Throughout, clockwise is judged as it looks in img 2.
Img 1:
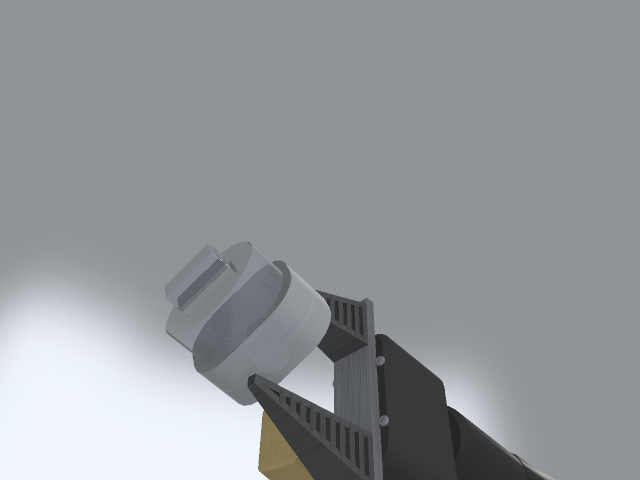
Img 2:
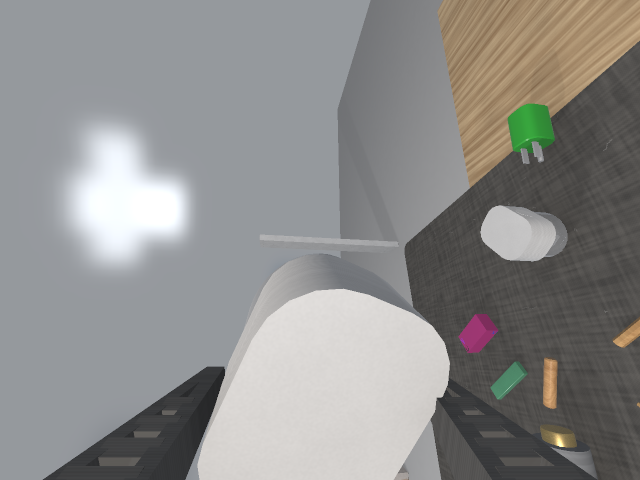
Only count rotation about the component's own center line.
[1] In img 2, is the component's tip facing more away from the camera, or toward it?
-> away

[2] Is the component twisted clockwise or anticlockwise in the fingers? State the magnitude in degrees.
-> clockwise, 26 degrees
